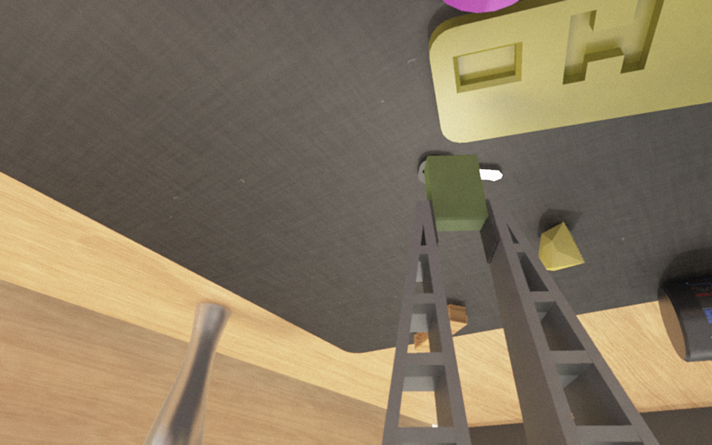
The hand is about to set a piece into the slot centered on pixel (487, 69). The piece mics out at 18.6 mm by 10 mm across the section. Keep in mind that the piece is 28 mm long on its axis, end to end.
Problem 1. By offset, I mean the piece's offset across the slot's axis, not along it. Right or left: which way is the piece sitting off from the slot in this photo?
left
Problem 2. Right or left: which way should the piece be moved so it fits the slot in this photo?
right
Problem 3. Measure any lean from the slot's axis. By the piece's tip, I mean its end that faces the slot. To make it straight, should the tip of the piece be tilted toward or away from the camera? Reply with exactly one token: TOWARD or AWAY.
AWAY
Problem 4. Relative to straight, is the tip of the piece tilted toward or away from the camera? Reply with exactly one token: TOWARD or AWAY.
TOWARD
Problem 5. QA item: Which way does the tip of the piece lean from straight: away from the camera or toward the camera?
The tip leans 10° toward the camera.
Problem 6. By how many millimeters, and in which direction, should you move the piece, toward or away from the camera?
7.4 mm toward the camera
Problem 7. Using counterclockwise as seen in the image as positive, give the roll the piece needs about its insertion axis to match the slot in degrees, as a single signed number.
15
